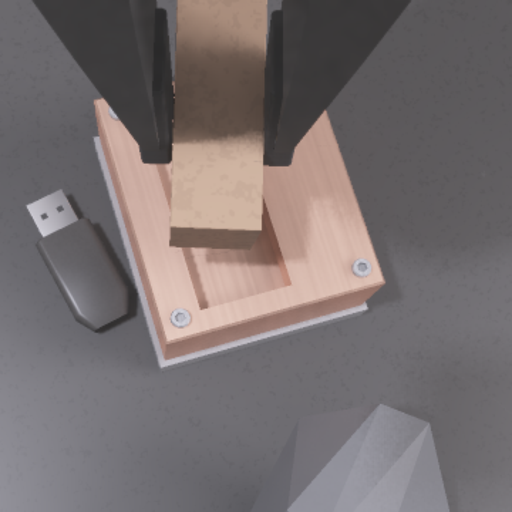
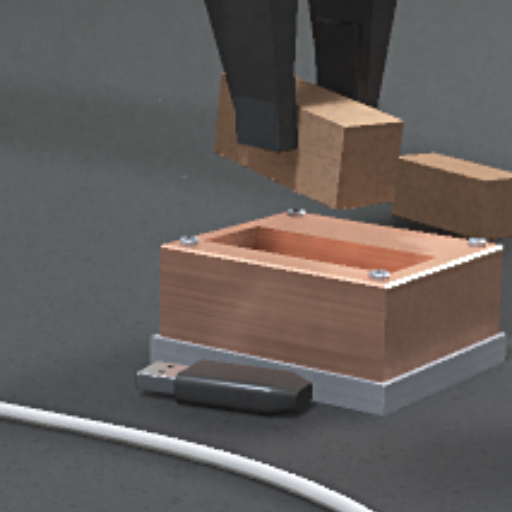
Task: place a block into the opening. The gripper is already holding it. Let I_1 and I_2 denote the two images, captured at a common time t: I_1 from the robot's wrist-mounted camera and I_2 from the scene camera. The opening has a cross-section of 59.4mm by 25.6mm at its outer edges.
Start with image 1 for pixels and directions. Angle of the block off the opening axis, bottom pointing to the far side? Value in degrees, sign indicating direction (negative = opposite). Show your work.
Bottom at (212, 141)
20 mm back along its center line: (218, 110)
If it were straight, that would be at (219, 100)
The difference has a component of 10.4 px to the near side
At about 4.16 px/mm, that's 10.4 / 4.16 = 2.5 mm
Its rear end leans asin(2.5 / 20) = 7° that way, so its bottom points to the far side
Answer: 7
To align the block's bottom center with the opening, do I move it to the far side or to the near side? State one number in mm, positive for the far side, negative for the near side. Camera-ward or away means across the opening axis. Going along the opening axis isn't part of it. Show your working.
Image 1: bottom at (212, 141), opening at (214, 194)
Image 2: bottom at (302, 176), opening at (320, 248)
Let g be the gap along the axis, d the offset away from image 1's camera, and s the offset to the right in image 1
s ≈ -2.8 mm
In image 1 it looks 12.7 mm out along the axis: 0.38 g + 0.92 d + 0.02 s = 12.7
In image 2 it looks 19.3 mm out along the axis: 0.98 g + 0.19 d + 0.11 s = 19.3
Solving: g = 18.8 mm, d = 6.1 mm
Answer: -6.1
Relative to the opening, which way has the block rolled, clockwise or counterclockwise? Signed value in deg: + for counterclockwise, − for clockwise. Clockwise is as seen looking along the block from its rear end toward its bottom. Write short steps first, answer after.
Across its bottom, its midline runs from (172, 139) to (252, 143)
Matched to the opening, that would run from (174, 151) to (251, 131)
So it's rolled about 18° clockwise
Answer: -18
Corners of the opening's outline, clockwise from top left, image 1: (138, 107), (227, 86), (292, 284), (200, 310)
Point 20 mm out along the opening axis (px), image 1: (220, 163)
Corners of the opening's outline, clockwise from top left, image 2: (202, 240), (257, 226), (438, 257), (388, 273)
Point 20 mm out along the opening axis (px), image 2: (322, 176)
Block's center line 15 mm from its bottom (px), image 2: (307, 123)
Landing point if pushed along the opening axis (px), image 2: (300, 245)
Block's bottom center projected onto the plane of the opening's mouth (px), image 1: (207, 172)
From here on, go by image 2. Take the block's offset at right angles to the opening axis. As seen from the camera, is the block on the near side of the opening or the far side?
far
